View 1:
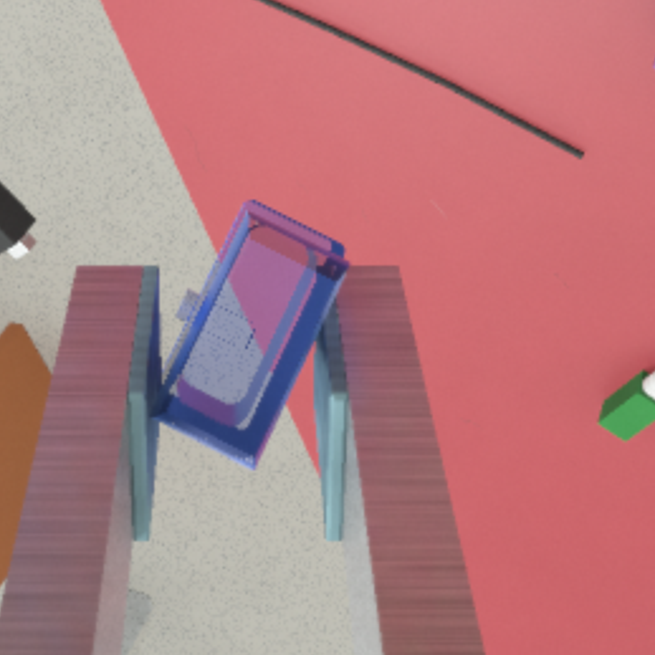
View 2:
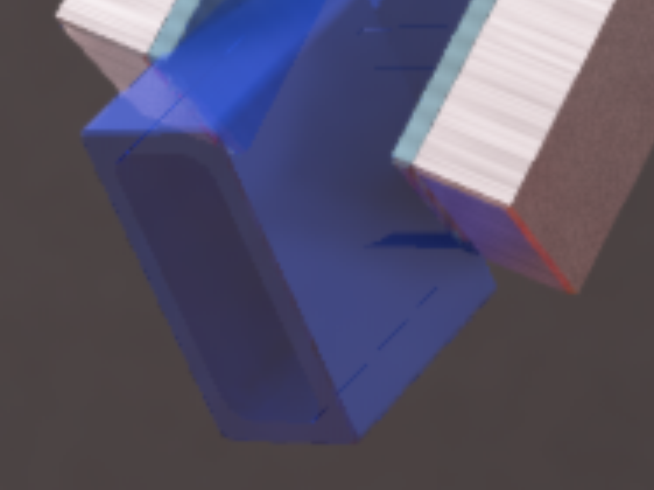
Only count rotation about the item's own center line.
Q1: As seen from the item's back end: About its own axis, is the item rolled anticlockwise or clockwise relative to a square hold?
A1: clockwise

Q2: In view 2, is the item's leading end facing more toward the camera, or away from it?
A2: toward

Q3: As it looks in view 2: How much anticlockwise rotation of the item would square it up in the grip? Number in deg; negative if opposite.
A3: -26
